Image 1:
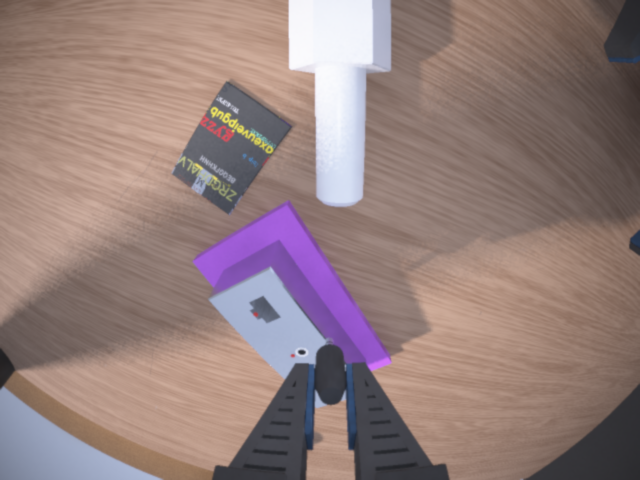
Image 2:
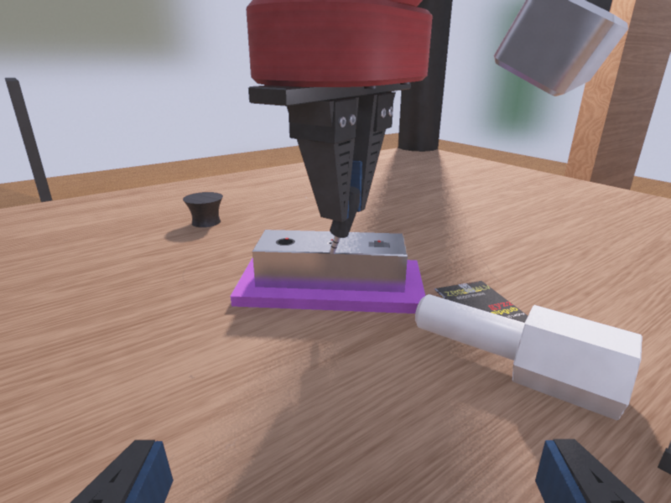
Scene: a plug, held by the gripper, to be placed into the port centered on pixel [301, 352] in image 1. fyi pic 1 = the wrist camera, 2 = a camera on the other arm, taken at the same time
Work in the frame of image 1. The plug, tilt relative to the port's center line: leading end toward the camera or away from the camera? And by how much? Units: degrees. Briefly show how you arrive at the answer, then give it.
If it were straight, the plug would be seen about 45° from end-on
It's seen about 25° from end-on
Its back end leans 45 - 25 = 20° toward the camera, so its leading end points away from the camera
Answer: 20 deg away

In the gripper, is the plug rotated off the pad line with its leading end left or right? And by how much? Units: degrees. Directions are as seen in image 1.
1 deg left

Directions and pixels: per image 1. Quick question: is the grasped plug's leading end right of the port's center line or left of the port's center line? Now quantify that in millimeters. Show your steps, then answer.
Leading end at [329, 340], port at [301, 352]
Gap along the axis ≈ 0.6 mm
Pushed straight in, it lands at [329, 339]
Its miss has a component of 26.8 px right
Scale that way ≈ 2.34 px/mm
Offset = 26.8 / 2.34 = 11.5 mm
Answer: 11.5 mm right

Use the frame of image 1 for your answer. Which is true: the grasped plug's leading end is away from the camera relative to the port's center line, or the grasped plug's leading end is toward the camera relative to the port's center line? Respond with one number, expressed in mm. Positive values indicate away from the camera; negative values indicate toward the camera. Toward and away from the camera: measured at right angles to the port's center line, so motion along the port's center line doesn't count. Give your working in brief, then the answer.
Image 1: leading end at [329, 340], port at [301, 352]
Image 2: leading end at [331, 252], port at [332, 243]
Let g be the gap along the axis, d the offset away from image 1's camera, and s the offset to the right in image 1
s ≈ 11.4 mm
In image 1 it looks -5.8 mm out along the axis: 0.73 g + 0.68 d - 0.04 s = -5.8
In image 2 it looks -0.1 mm across the axis (right is positive): -0.8 d - 0.6 s = -0.1
Solving: g = 0.5 mm, d = -8.4 mm
Answer: -8.4

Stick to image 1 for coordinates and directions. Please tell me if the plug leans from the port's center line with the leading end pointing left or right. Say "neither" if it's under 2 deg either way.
neither

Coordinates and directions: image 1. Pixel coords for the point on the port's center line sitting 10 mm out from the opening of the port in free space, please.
[300, 369]

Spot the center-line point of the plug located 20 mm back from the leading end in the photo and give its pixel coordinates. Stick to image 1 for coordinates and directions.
[330, 364]

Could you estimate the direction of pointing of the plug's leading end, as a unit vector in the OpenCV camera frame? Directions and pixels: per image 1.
[0.01, -0.11, 0.99]

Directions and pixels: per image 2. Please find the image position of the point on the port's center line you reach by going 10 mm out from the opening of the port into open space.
[332, 227]

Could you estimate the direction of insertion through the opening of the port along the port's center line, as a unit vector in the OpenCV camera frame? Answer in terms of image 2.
[0.00, 0.91, 0.41]

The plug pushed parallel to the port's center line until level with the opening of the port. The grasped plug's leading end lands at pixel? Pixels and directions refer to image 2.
[331, 253]

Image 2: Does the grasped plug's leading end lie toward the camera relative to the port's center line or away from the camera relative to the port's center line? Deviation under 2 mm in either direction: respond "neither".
toward

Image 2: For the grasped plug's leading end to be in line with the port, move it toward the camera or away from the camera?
away
